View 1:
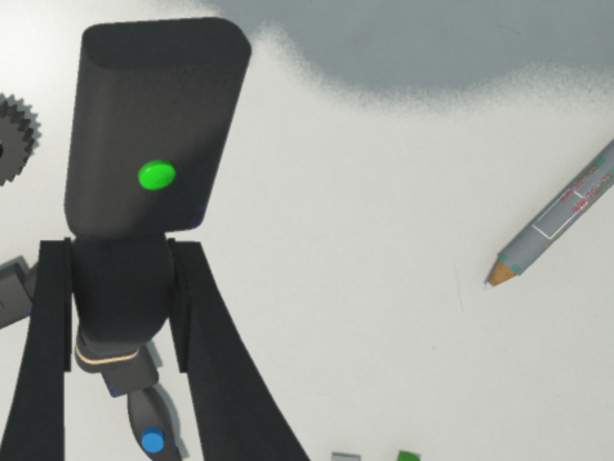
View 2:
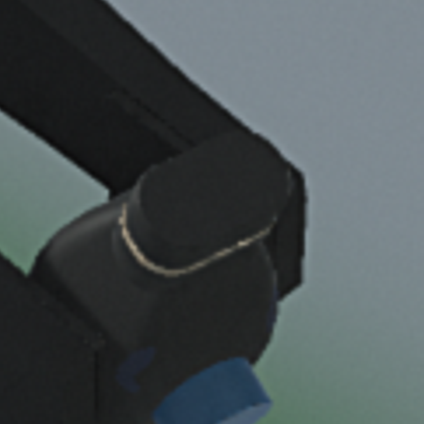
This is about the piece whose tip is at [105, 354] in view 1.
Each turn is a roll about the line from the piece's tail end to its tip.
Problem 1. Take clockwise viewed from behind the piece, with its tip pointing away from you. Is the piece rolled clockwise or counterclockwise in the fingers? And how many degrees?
counterclockwise, 11.0°
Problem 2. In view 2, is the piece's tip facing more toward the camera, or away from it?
toward
